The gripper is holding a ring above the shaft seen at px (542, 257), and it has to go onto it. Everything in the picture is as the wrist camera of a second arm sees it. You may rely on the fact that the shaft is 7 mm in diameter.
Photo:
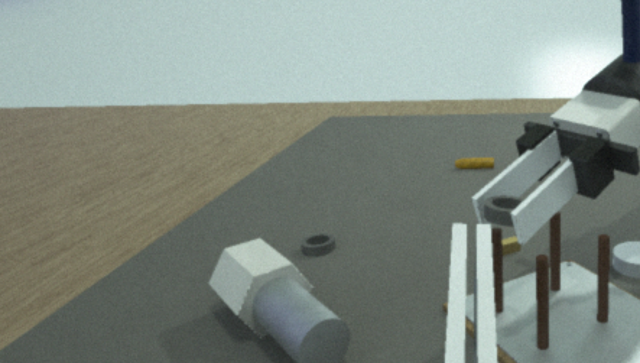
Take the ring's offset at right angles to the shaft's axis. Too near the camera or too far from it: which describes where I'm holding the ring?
Too far from it.
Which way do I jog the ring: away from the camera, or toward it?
toward
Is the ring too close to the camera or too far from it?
Too far
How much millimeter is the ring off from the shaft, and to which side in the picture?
19.8 mm to the left
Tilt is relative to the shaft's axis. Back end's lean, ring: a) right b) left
a
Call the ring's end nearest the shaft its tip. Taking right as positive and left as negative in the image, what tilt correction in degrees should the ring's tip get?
5°
